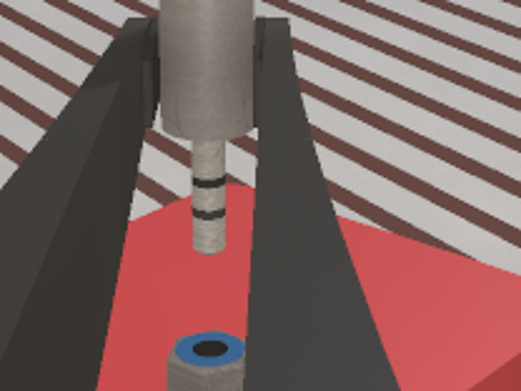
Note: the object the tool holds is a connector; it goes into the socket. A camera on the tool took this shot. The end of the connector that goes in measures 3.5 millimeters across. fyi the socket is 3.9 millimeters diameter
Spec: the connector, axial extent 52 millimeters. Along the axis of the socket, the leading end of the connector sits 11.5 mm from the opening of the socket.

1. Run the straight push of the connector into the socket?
Yes. It's lined up and straight, so slide it straight in.
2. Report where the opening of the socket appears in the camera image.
(210, 349)
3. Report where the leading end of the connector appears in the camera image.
(209, 250)
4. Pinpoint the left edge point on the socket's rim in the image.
(192, 349)
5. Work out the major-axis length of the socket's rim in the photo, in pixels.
36 px
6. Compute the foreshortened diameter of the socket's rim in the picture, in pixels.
17 px
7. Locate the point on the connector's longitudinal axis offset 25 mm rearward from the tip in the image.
(206, 21)
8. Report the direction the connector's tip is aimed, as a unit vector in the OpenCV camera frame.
[0.00, 0.95, 0.30]
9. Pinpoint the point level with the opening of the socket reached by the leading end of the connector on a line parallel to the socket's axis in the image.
(210, 348)
